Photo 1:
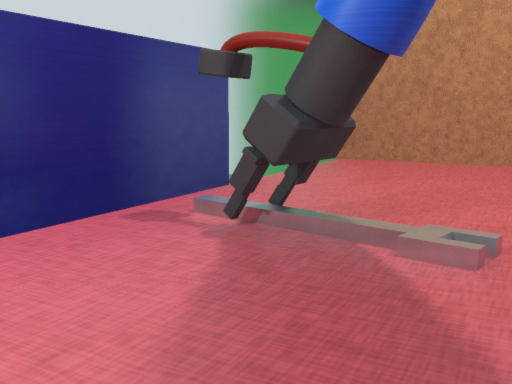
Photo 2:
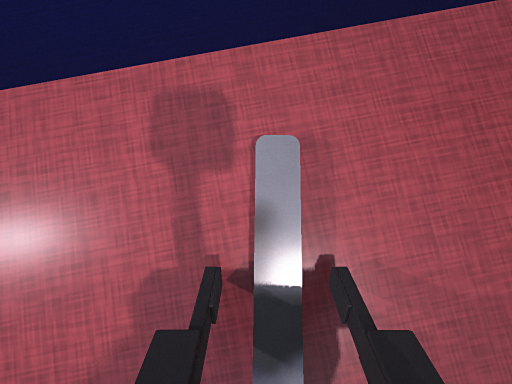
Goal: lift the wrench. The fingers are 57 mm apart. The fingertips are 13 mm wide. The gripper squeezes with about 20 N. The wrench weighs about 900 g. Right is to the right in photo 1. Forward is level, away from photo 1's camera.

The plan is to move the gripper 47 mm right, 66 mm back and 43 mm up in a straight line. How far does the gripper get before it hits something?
All the way
